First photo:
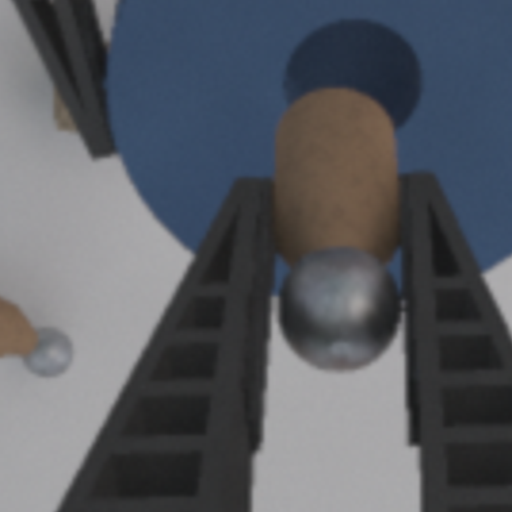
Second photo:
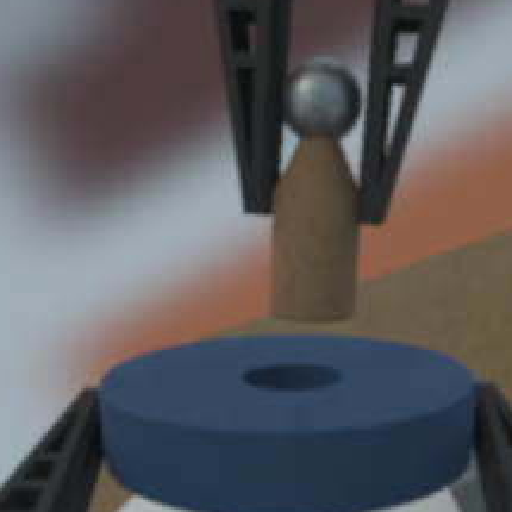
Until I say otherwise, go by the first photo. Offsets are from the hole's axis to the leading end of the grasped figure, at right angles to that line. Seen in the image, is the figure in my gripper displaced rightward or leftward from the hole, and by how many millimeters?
Leftward, 3.7 mm
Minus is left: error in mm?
-3.7 mm
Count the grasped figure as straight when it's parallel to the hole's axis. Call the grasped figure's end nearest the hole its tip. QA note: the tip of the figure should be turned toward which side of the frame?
Left
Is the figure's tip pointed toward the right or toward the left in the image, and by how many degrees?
Toward the right, 2.9°
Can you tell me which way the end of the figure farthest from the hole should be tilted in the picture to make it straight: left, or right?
Right
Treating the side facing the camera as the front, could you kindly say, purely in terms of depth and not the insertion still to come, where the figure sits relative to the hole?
Behind it
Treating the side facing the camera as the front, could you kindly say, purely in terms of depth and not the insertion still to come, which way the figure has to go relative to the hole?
Toward the front
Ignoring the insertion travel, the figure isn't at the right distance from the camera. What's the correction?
Bring it closer to the camera.
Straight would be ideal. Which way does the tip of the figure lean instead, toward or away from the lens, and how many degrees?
Toward the lens, 1.7°
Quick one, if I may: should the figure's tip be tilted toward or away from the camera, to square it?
Away
